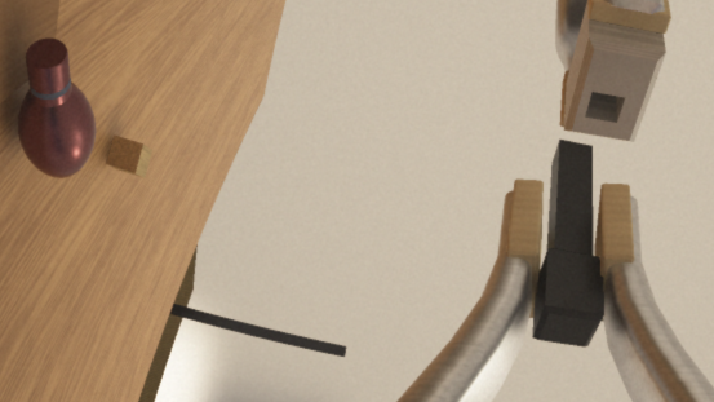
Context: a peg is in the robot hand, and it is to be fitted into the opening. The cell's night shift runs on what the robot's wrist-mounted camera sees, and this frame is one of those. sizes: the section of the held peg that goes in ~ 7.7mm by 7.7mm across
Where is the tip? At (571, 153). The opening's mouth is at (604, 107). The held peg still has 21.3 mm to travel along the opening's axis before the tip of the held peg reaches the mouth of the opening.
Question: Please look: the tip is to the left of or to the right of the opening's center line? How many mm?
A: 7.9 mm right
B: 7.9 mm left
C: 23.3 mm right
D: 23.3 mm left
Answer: B
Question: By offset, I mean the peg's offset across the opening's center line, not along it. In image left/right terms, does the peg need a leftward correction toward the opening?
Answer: No
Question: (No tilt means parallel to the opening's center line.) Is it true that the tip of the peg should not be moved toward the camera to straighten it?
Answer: No
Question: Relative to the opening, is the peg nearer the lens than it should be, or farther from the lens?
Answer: Nearer
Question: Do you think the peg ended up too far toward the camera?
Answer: Yes
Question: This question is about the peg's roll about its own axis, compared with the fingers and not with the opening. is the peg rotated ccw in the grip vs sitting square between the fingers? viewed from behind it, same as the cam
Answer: no
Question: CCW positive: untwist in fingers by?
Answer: +12°
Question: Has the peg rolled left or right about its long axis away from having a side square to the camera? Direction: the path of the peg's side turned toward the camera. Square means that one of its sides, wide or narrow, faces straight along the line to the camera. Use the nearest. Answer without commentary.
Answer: right
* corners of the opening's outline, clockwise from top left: (592, 91), (625, 97), (617, 122), (584, 117)
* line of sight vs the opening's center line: 40 deg
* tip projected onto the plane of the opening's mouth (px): (574, 95)
